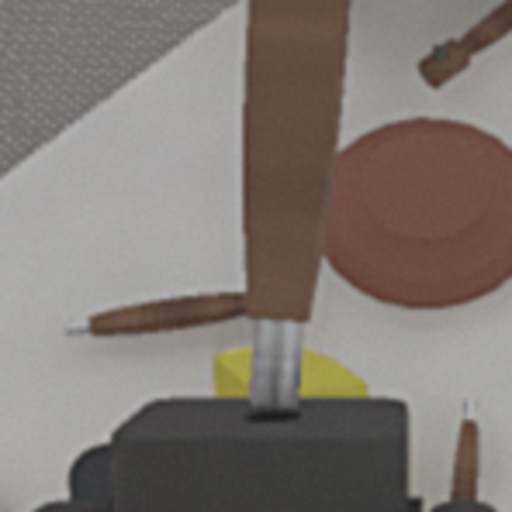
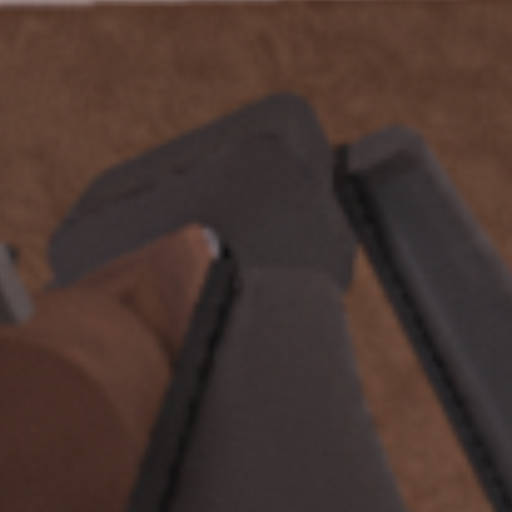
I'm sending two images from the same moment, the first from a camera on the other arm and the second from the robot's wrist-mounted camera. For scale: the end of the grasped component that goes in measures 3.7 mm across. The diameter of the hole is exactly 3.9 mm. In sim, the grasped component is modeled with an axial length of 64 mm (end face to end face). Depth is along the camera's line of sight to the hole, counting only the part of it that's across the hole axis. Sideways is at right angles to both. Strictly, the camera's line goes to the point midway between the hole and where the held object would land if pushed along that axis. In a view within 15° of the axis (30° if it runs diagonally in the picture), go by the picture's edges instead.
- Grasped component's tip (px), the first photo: (273, 406)
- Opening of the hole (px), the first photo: (272, 416)
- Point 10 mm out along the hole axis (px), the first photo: (268, 279)
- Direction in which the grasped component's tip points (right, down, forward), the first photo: [-0.07, 1.00, 0.02]
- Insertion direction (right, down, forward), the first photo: [0.00, 0.99, 0.16]
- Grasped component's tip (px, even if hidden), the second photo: (196, 250)
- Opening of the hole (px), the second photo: (209, 268)
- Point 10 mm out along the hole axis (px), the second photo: (191, 311)
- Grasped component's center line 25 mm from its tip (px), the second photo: (147, 306)
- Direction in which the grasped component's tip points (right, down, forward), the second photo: [0.01, -0.02, 1.00]
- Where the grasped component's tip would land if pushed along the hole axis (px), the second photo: (197, 249)
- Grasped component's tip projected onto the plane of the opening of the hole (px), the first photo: (273, 411)
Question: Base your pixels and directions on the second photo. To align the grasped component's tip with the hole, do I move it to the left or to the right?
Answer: Right
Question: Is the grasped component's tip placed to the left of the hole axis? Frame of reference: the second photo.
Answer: Yes
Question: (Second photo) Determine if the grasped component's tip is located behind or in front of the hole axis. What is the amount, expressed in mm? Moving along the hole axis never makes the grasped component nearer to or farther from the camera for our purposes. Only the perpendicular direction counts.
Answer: In front, 1 mm
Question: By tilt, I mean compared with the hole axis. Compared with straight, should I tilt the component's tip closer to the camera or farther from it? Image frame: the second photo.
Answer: Closer to the camera.
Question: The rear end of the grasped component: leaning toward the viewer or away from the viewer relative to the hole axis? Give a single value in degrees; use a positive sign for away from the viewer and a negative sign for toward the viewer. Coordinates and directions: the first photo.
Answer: 7
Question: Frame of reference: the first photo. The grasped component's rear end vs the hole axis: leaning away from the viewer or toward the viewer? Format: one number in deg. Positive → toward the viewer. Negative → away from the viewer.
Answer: -7
